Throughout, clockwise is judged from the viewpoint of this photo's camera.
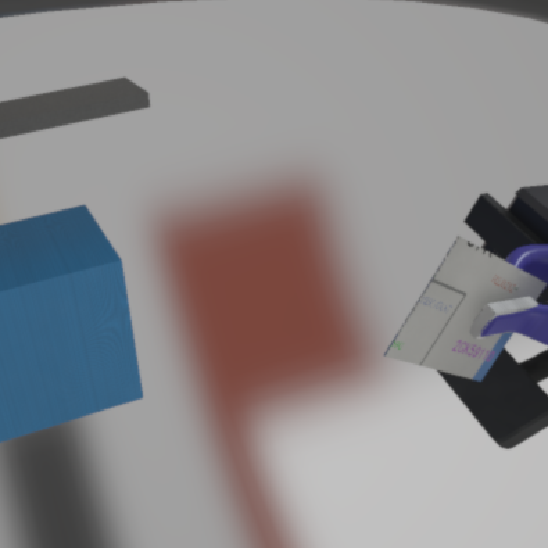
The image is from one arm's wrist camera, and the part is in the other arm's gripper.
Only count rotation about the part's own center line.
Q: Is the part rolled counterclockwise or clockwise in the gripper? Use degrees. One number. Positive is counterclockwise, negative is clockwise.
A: +17
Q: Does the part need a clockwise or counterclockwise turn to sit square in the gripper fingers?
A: Clockwise
